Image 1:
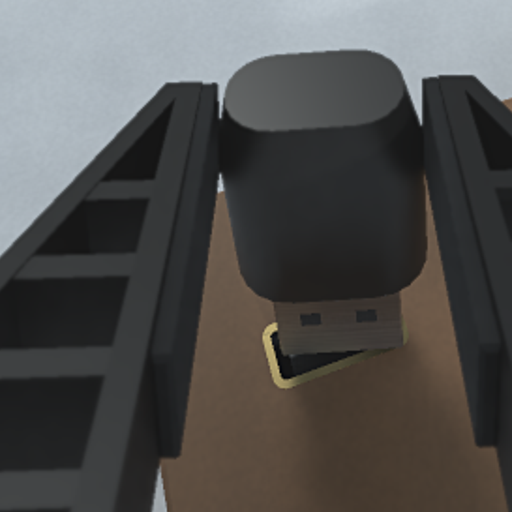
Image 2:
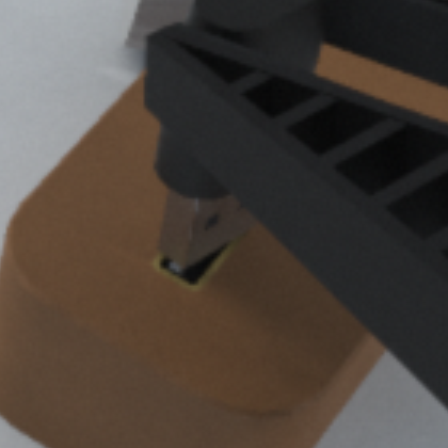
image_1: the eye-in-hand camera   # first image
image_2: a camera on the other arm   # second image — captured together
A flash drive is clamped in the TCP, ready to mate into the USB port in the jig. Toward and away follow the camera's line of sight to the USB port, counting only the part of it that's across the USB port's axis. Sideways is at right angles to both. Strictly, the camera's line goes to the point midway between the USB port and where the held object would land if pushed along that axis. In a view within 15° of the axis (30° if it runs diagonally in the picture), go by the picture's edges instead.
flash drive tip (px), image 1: (342, 331)
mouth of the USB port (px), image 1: (335, 335)
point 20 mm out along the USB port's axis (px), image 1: (319, 227)
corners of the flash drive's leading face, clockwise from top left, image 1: (282, 314), (400, 306), (404, 348), (281, 356)
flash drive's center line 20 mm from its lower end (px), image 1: (326, 197)
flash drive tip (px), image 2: (207, 237)
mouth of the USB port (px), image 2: (203, 243)
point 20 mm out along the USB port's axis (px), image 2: (249, 118)
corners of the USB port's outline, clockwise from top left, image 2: (212, 201), (247, 222), (193, 287), (157, 265)
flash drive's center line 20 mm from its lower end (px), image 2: (237, 98)
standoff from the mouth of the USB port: 0.4 mm
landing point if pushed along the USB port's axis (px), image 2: (206, 239)
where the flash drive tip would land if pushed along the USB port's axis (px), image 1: (342, 333)
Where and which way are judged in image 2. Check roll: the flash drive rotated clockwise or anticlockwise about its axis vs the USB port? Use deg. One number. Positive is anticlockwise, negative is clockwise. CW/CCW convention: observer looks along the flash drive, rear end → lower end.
-16
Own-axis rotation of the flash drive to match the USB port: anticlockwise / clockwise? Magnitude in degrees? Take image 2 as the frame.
16° anticlockwise
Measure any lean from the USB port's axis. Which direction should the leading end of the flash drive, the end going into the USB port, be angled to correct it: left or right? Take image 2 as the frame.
left
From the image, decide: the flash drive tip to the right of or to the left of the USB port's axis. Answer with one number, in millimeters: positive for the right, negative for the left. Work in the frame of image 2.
0.2
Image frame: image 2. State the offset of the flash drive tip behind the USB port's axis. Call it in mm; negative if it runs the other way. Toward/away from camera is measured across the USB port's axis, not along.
0.7
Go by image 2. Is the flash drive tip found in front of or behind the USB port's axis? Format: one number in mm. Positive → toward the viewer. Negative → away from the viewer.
-0.7
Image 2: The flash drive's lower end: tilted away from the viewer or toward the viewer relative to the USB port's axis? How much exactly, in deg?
4° toward
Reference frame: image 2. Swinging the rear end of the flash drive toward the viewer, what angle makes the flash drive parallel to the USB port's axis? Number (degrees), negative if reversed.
4
